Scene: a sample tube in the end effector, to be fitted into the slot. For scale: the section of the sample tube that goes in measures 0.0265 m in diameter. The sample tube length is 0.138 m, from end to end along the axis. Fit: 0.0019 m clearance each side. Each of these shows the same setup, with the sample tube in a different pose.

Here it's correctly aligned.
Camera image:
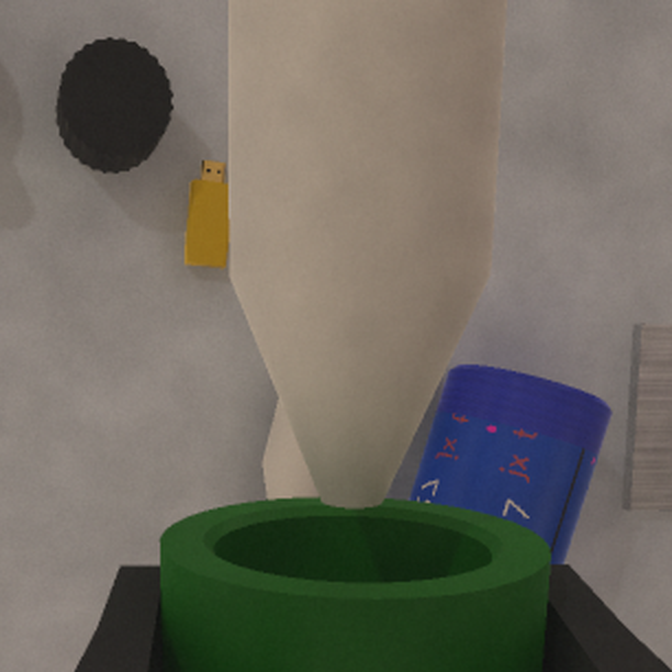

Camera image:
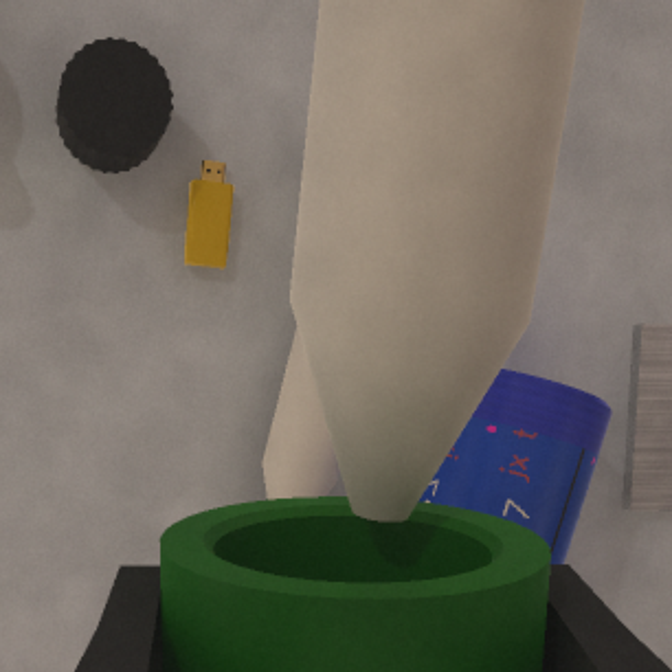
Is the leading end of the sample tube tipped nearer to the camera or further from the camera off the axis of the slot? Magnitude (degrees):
2° further
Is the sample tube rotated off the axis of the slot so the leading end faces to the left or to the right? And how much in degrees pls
5° left
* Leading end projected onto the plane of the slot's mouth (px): [379, 517]
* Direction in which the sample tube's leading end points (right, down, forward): [-0.08, 0.95, 0.30]
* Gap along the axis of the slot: 0 mm

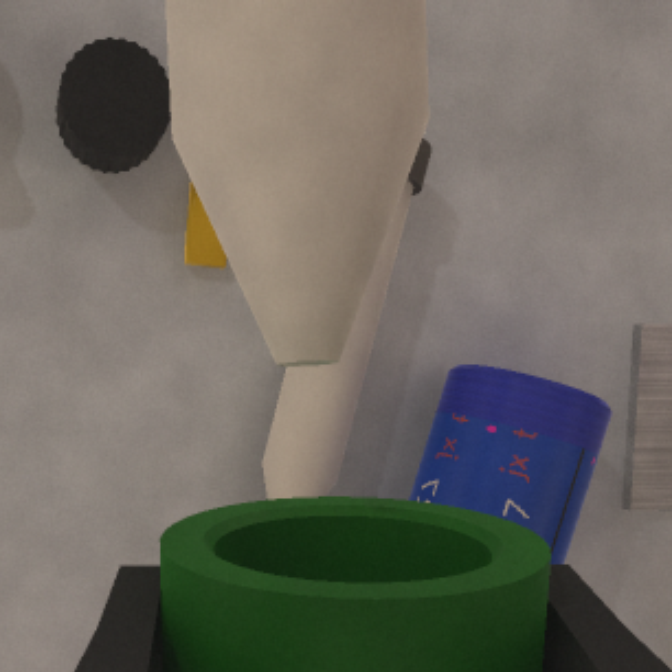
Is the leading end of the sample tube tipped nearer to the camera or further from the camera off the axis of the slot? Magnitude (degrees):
9° nearer
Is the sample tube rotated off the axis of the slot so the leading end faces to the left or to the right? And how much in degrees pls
3° right
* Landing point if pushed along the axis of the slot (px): [305, 536]
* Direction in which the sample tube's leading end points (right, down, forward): [0.05, 1.00, 0.08]
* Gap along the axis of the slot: 19 mm

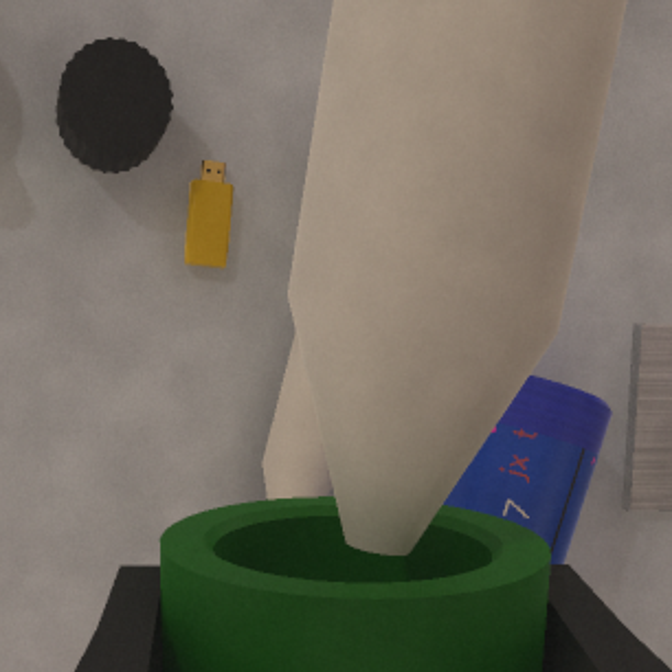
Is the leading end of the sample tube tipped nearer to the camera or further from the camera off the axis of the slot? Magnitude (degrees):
4° nearer
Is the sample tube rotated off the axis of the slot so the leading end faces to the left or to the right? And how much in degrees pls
8° left
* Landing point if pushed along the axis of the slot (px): [377, 553]
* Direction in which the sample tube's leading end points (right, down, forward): [-0.15, 0.97, 0.19]
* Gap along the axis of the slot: 1 mm

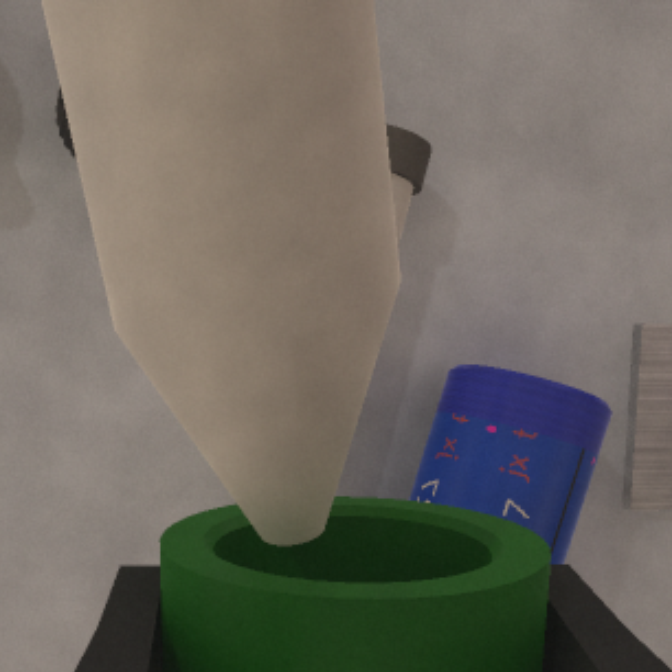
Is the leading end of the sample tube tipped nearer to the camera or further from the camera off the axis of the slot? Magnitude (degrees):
12° further
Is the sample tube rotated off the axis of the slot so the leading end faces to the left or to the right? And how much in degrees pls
8° right
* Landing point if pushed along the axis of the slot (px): [292, 557]
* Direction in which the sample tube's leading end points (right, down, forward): [0.17, 0.89, 0.42]
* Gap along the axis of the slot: 3 mm

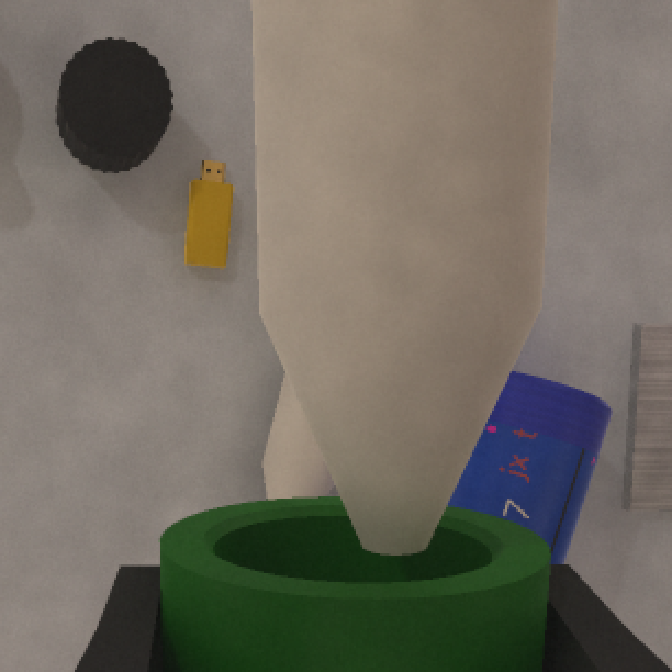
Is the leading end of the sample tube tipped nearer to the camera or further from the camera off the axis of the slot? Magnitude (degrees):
2° further
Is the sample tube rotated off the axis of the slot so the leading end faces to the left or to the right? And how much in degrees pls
1° right
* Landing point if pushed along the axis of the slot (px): [393, 555]
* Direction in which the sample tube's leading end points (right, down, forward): [0.04, 0.96, 0.28]
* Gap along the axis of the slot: 1 mm

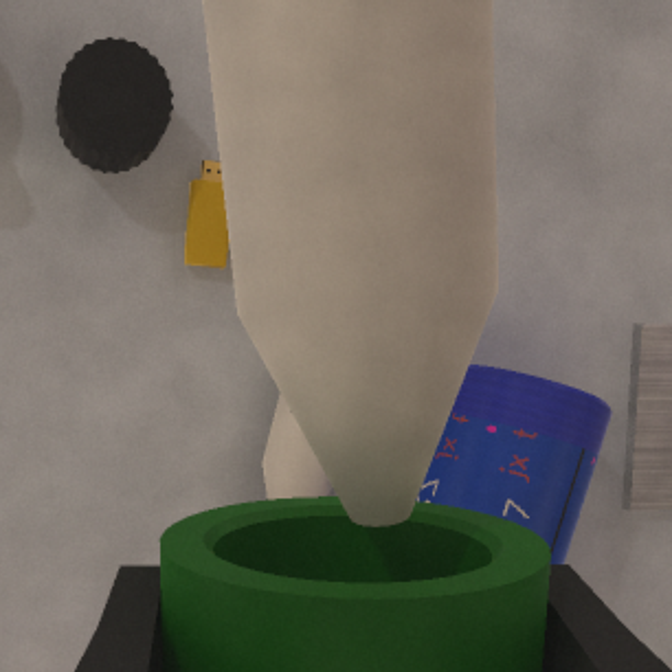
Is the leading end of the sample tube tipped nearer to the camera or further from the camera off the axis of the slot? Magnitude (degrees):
7° further
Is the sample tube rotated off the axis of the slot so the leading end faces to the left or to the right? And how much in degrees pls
6° right
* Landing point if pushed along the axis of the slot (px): [379, 533]
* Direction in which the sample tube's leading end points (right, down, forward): [0.12, 0.93, 0.35]
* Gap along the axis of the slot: 2 mm

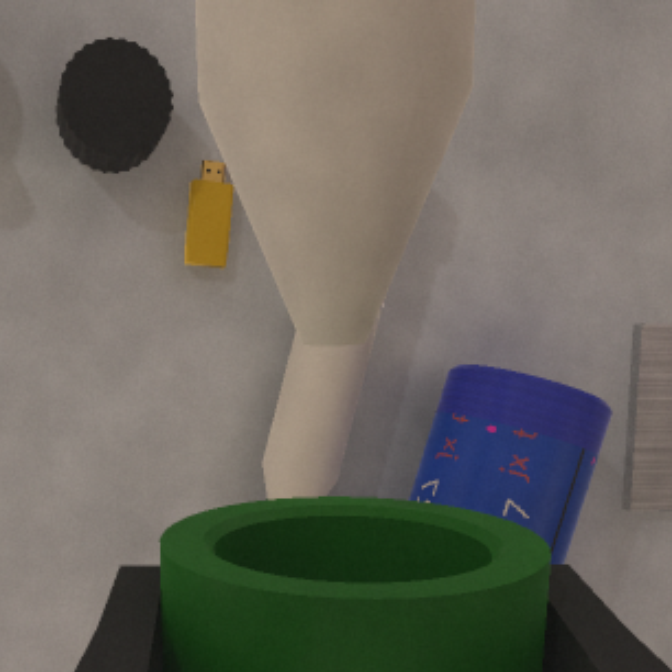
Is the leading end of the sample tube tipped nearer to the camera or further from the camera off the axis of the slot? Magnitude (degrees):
1° further
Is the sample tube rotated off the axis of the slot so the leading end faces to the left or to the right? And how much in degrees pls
1° right
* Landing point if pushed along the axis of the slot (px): [329, 539]
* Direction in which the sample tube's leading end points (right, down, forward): [0.03, 0.96, 0.26]
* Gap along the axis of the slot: 21 mm
